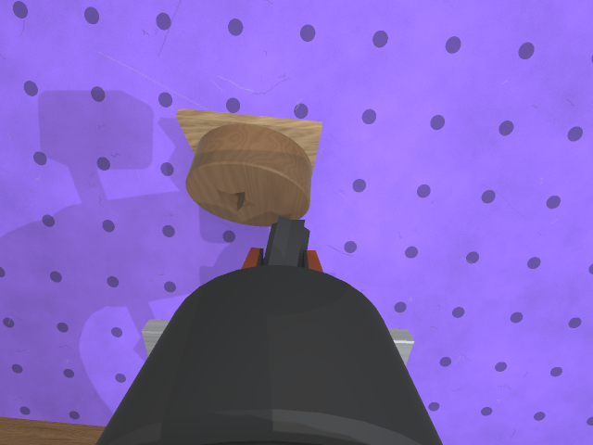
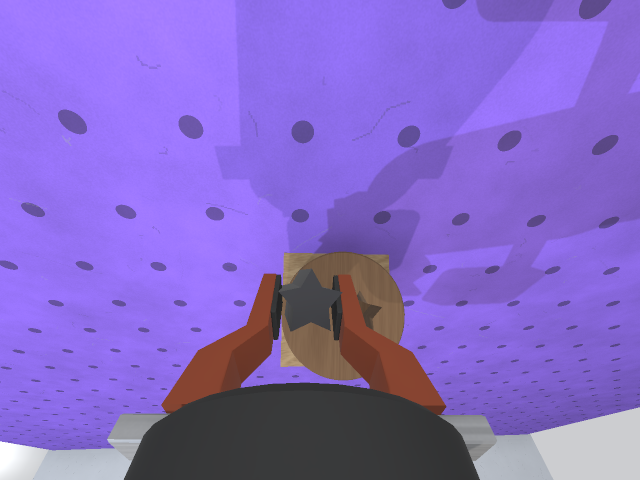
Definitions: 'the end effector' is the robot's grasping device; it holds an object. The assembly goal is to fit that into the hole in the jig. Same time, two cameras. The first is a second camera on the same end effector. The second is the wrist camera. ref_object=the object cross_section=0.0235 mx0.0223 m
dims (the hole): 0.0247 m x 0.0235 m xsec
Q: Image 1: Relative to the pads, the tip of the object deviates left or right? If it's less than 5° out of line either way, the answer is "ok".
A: Right
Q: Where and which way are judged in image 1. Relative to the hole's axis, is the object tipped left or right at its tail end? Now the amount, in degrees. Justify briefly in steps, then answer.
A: Tip at [291, 224]
20 mm back along its center line: [284, 257]
If it were straight, that would be at [288, 257]
The difference has a component of 3.2 px left
At about 1.8 px/mm, that's 3.2 / 1.8 = 1.8 mm
Its tail end leans asin(1.8 / 20) = 5° that way, so its tip points right
Answer: 5° left
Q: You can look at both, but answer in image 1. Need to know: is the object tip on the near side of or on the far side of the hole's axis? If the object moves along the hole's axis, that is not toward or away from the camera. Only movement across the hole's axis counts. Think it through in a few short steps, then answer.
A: Image 1: tip at [291, 224], hole at [233, 200]
Image 2: tip at [299, 294], hole at [360, 314]
Let g be the gap along the axis, d the offset away from image 1's camera, and s the offset to the right in image 1
s ≈ 34.4 mm
In image 1 it looks 6.4 mm out along the axis: 0.88 g + 0.46 d - 0.07 s = 6.4
In image 2 it looks 7.3 mm across the axis (down is positive): -0.92 d + 0.39 s = 7.3
Solving: g = 6.5 mm, d = 6.6 mm
Answer: Far side
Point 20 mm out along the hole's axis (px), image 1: [226, 233]
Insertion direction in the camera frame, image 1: [0.09, -0.90, 0.42]
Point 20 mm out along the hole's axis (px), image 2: [371, 321]
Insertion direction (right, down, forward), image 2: [-0.07, 0.14, 0.99]
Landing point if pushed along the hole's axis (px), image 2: [299, 293]
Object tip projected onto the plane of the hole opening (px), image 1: [292, 215]
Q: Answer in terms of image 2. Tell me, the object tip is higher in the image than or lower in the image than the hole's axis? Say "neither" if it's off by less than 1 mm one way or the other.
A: Higher
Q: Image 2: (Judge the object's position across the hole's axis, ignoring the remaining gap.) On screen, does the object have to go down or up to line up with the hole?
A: Down
